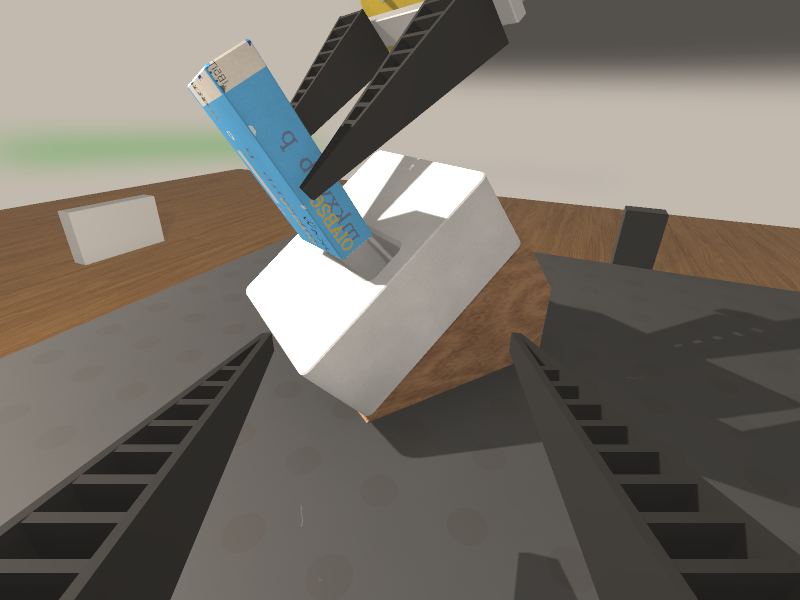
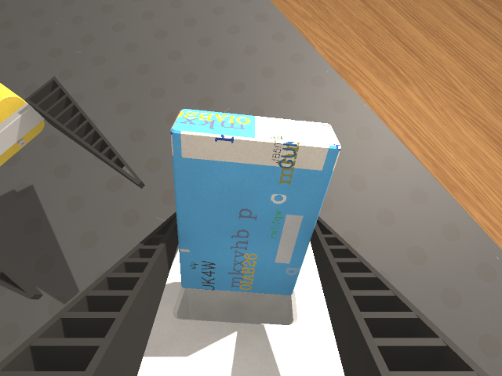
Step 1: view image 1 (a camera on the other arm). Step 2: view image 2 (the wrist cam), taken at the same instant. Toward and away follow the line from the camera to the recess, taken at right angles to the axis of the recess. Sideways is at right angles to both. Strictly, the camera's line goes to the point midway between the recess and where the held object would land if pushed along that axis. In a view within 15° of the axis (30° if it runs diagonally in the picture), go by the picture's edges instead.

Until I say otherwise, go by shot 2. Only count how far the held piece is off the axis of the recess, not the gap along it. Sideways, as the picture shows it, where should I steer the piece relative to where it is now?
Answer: Further left

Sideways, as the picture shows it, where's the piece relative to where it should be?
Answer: Too far right

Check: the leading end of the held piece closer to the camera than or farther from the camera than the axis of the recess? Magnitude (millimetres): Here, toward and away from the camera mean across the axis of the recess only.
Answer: Farther, 5.5 mm

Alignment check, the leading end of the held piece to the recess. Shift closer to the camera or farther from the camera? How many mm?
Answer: Closer, 5.5 mm

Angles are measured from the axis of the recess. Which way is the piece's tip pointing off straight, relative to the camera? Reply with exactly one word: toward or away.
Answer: away

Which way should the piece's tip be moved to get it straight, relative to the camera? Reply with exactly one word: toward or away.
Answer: toward

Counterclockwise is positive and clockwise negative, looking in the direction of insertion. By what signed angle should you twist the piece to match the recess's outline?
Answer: -3°

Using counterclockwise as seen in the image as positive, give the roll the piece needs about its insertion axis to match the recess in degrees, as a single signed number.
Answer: -3

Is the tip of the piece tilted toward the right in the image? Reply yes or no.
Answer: no

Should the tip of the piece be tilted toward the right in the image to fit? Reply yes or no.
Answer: yes

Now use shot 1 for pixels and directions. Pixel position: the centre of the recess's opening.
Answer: [356, 245]

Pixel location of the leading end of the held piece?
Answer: [334, 237]

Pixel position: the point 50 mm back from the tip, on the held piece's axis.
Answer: [273, 150]

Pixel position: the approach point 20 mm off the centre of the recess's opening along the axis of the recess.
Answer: [333, 220]

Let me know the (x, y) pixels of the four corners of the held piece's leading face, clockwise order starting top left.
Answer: [303, 239], [326, 219], [372, 235], [344, 260]

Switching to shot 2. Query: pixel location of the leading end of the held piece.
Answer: [238, 276]

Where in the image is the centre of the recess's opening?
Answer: [236, 301]

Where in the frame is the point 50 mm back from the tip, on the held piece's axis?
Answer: [247, 206]

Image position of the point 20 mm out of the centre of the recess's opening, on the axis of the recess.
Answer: [236, 273]

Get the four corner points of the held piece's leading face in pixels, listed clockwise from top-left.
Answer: [188, 259], [288, 267], [291, 295], [182, 287]

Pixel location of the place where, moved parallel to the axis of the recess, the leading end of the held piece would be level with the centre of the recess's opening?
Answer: [238, 293]

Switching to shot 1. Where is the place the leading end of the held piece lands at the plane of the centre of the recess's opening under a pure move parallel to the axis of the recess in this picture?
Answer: [349, 252]

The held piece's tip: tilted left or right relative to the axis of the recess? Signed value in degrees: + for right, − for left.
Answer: -8

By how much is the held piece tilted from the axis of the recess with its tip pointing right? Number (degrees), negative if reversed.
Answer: -8
